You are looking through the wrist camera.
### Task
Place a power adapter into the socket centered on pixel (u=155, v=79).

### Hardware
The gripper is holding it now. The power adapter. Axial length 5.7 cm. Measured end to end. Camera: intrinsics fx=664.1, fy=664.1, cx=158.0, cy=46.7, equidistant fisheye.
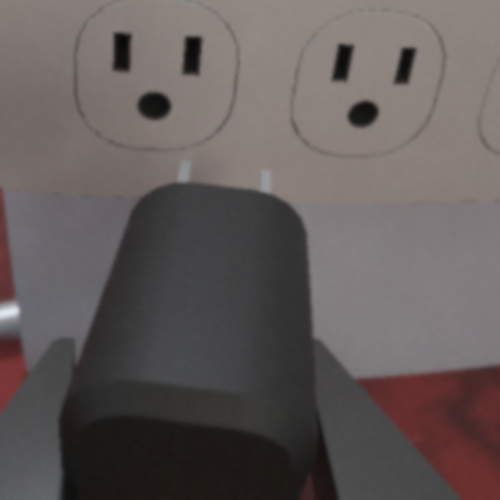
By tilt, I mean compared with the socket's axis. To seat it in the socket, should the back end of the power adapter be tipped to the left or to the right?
right
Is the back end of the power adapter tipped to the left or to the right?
left
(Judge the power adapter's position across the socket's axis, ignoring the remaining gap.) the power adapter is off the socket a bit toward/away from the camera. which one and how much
away, 12 mm
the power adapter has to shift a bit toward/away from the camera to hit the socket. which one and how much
toward, 12 mm
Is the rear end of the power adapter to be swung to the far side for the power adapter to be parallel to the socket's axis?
yes
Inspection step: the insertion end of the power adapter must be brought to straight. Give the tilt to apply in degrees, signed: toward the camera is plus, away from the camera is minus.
8.2°
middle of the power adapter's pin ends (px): [221, 208]
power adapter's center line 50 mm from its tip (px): [184, 454]
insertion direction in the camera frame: [0.01, -0.45, 0.90]
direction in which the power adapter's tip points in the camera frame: [0.15, -0.32, 0.94]
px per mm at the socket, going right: 5.4
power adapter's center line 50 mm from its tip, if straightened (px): [247, 486]
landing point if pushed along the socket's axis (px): [213, 131]
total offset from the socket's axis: 16 mm
